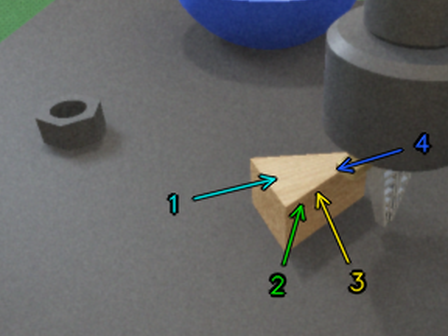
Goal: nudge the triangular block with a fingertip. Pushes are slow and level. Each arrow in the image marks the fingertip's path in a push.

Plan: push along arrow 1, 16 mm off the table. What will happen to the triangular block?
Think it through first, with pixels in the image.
The push goes from [194, 198] to [274, 179].
In the image, it goes mostly right.
The center of mass is at [302, 194].
The push's line passes above the center of mass.
Pushing right, above the center of mass, turns it clockwise.
Answer: It slides, and turns clockwise by about 35° (seen from above).
